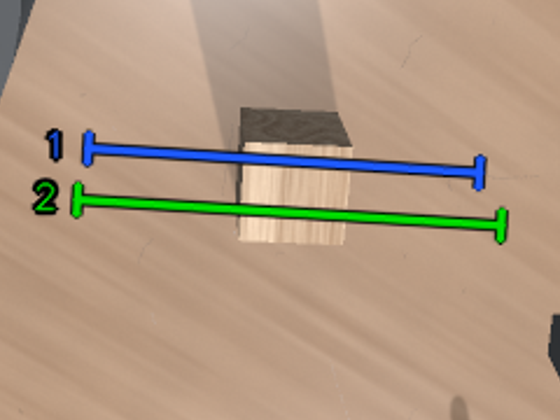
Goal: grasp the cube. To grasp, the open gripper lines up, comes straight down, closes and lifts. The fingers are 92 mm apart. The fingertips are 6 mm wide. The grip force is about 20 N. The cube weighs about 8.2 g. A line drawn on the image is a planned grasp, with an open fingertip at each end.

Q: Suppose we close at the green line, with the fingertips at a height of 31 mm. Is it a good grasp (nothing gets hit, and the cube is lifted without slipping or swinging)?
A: No.
